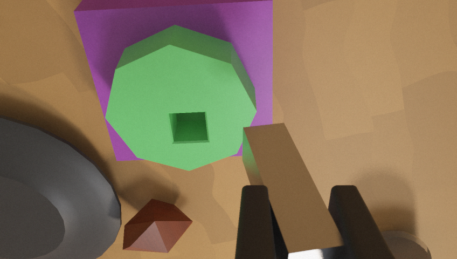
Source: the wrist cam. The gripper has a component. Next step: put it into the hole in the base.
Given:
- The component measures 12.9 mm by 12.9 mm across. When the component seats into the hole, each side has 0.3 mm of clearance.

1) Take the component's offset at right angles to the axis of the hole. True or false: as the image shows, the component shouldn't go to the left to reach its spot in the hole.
False
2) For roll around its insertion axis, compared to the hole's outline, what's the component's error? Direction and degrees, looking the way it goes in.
Clockwise 3°
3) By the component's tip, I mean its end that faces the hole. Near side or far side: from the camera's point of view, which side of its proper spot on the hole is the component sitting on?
Near side
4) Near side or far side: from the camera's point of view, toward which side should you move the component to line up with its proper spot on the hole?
Far side
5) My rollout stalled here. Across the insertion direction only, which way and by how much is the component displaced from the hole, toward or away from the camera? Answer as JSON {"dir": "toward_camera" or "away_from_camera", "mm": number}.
{"dir": "toward_camera", "mm": 13.8}
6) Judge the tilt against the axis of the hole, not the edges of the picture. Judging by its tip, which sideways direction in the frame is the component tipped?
Left
